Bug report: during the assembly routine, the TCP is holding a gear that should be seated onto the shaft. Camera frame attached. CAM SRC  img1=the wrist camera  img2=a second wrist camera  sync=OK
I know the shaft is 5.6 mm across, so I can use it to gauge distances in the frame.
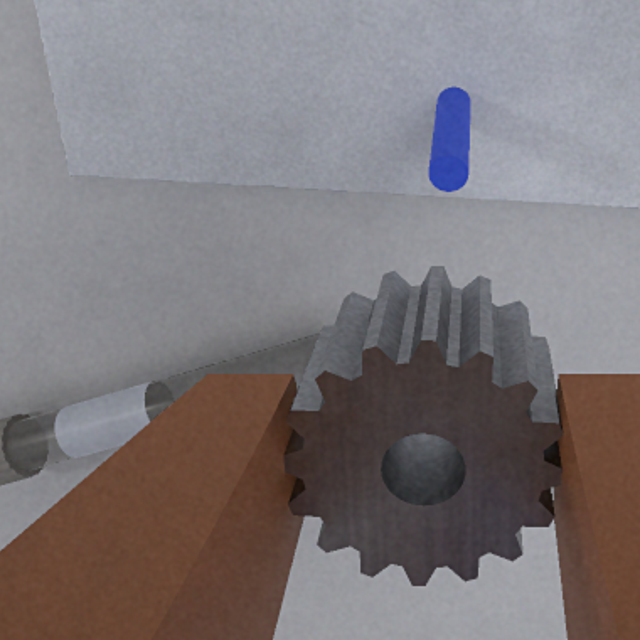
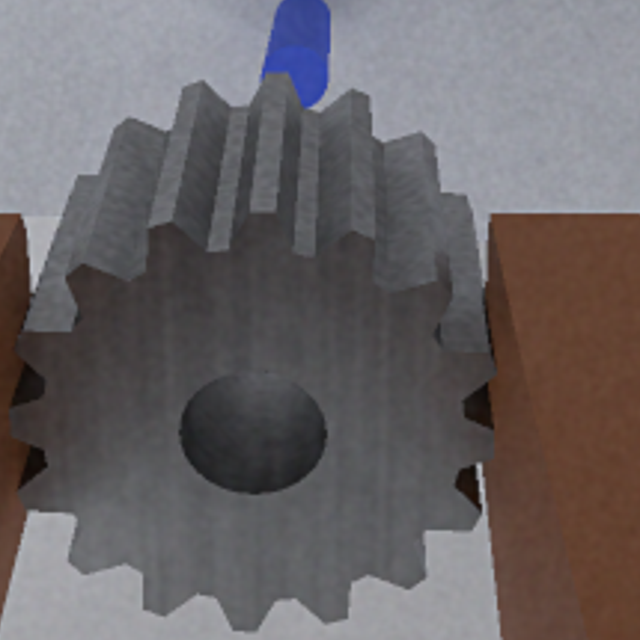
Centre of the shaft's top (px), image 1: [448, 173]
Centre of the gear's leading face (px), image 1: [432, 377]
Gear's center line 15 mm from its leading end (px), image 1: [423, 470]
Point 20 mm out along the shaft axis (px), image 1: [442, 248]
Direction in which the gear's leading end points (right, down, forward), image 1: [0.00, -0.35, 0.94]
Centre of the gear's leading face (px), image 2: [269, 264]
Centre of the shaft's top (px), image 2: [294, 78]
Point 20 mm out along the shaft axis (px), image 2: [285, 142]
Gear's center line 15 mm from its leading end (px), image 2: [253, 433]
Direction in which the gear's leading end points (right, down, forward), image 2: [0.00, -0.35, 0.94]
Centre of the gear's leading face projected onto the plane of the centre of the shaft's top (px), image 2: [294, 80]
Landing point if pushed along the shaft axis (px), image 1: [448, 172]
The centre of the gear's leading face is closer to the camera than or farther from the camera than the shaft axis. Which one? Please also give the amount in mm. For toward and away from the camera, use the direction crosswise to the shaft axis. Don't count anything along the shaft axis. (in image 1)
Closer, 0.2 mm
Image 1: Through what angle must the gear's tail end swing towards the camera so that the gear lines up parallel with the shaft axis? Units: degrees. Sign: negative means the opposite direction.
-11
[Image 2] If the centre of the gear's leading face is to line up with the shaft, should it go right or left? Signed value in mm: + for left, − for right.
0.0
